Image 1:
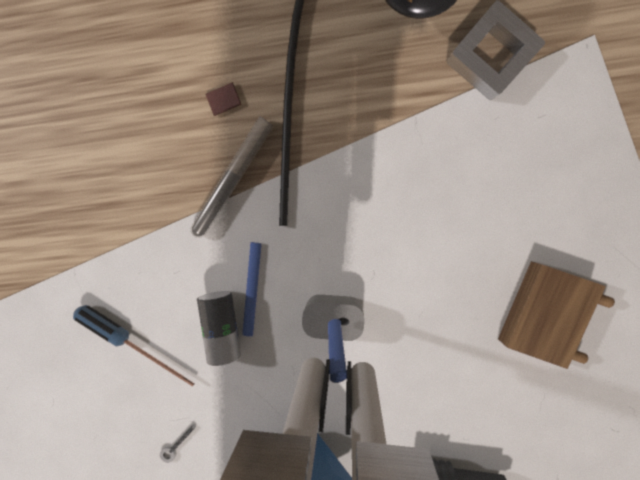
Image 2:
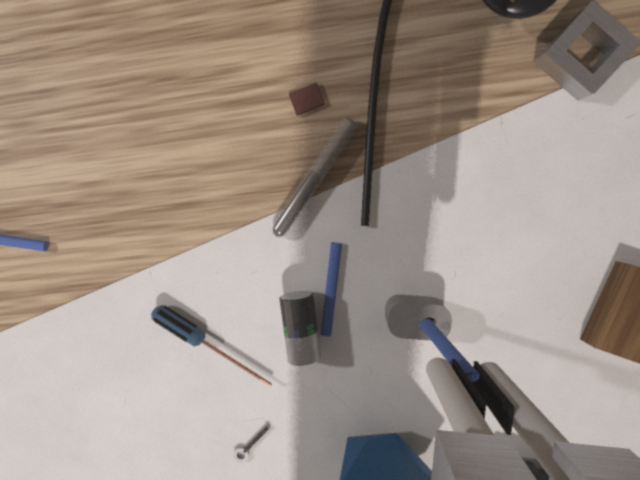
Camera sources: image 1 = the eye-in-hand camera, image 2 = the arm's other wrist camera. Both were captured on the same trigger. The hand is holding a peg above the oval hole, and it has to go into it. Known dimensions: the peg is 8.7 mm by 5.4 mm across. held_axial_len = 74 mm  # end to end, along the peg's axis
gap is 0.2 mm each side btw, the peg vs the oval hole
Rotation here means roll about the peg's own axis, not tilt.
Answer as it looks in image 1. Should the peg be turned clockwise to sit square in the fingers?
yes
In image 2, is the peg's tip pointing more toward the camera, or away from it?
away
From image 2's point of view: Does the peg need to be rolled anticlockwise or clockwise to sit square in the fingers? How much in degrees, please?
18.2° clockwise
